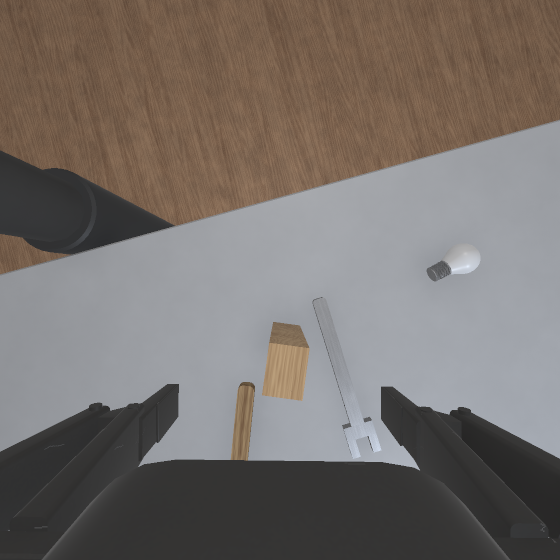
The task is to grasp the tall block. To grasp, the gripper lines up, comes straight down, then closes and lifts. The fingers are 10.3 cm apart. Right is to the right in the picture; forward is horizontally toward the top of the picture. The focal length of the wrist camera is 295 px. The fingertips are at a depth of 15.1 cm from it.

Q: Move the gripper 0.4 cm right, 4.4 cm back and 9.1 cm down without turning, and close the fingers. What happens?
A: The fingers miss it, and close on air.

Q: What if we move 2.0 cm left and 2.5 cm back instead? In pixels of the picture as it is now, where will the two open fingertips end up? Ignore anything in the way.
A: [139, 450] and [341, 452]

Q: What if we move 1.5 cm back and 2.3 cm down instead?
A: [192, 410] and [367, 412]

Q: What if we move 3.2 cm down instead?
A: [196, 379] and [363, 381]

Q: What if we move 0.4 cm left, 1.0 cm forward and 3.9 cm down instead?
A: [193, 360] and [353, 362]
